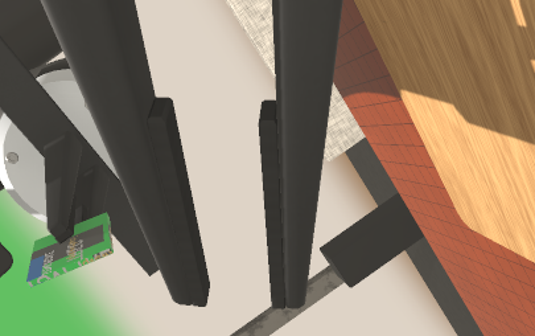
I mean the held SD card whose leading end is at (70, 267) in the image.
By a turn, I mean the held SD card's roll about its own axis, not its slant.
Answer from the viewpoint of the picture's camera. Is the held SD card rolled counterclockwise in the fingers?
No

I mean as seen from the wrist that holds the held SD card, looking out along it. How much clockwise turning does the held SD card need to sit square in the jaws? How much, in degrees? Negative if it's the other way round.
14

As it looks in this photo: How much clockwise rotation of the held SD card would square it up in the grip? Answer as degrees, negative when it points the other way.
-14

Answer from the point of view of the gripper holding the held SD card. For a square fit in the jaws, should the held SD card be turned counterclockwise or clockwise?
Clockwise
